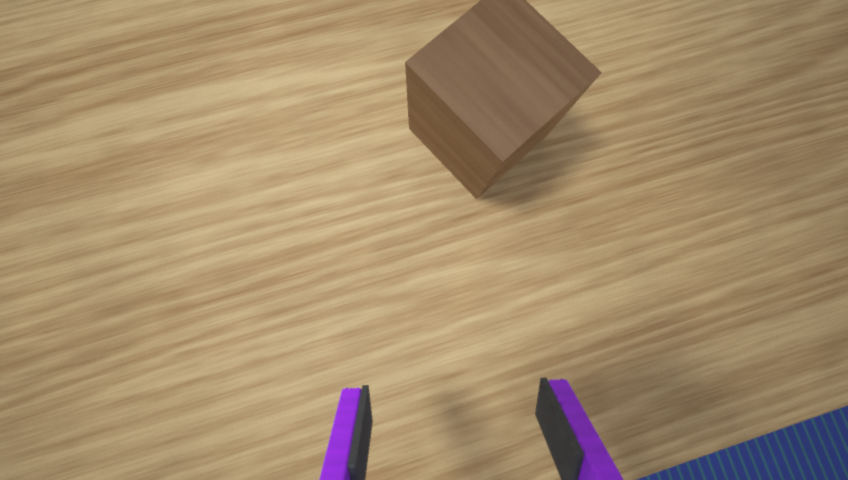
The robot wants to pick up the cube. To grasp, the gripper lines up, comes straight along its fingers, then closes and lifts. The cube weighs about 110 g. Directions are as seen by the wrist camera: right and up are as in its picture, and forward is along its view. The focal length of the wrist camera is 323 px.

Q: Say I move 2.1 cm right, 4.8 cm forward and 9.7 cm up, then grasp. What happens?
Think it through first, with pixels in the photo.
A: Open fingertips: [434, 135] and [546, 132]
Their height above the table: 4.1 cm
Way in: a finger hits the cube at [556, 115].
Answer: A finger hits the cube on the way in.
